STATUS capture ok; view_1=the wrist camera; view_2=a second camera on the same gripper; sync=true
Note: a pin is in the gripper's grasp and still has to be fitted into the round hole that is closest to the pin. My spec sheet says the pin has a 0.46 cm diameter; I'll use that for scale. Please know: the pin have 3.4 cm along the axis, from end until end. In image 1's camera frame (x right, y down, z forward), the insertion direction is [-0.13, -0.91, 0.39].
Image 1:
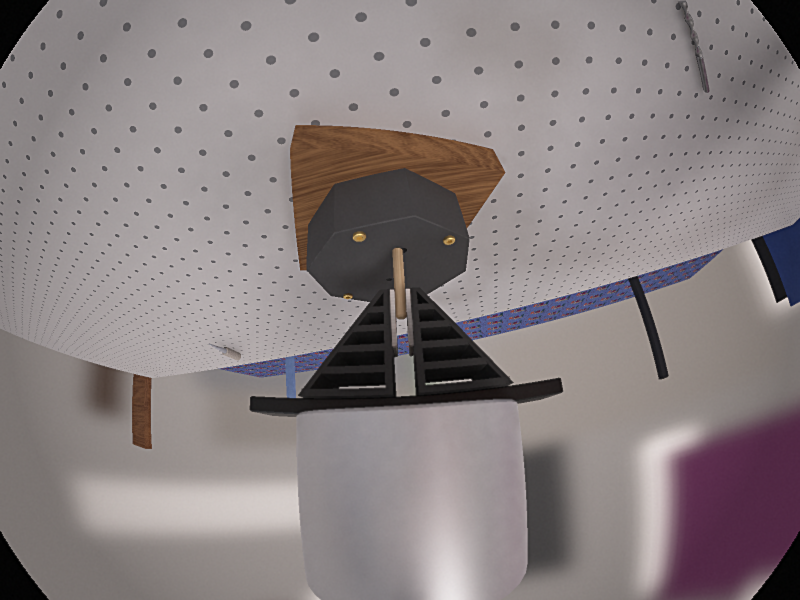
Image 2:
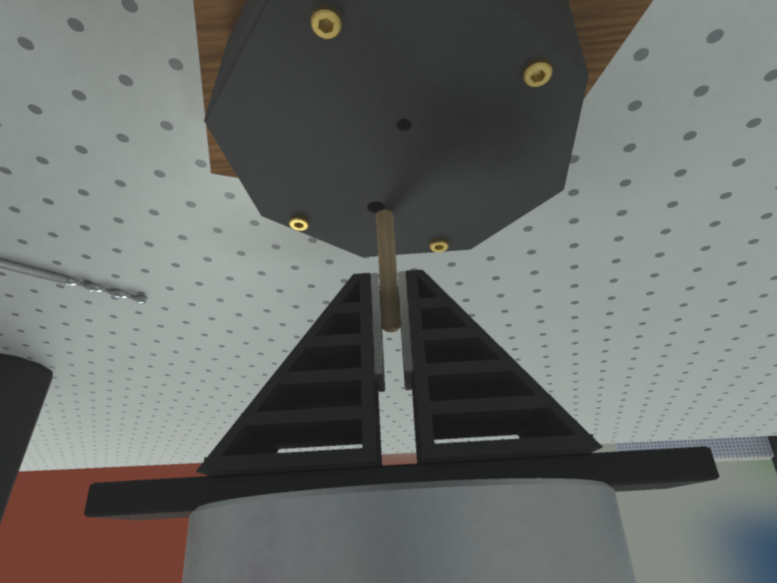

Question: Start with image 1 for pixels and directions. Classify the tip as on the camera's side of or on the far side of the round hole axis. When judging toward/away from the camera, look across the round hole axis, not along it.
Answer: Camera's side
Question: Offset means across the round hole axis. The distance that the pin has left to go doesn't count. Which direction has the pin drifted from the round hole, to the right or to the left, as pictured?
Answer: It has drifted to the left.
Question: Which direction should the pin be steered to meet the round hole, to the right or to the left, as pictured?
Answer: It should be steered to the right.
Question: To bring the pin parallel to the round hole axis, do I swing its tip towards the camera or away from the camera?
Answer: Towards
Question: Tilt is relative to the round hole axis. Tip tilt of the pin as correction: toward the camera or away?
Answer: As correction, the tip should be tilted 4° toward the camera.
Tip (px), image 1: (397, 249)
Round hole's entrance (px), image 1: (401, 250)
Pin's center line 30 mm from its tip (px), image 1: (400, 309)
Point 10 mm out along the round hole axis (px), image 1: (404, 269)
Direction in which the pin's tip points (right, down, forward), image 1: [-0.05, -0.89, 0.44]
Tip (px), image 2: (384, 212)
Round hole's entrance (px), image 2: (376, 207)
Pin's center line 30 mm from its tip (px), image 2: (390, 314)
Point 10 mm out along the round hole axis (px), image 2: (374, 237)
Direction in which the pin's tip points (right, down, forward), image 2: [-0.05, -0.89, 0.44]
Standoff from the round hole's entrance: 0.000 m
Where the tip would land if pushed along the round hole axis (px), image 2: (384, 211)
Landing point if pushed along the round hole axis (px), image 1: (397, 249)
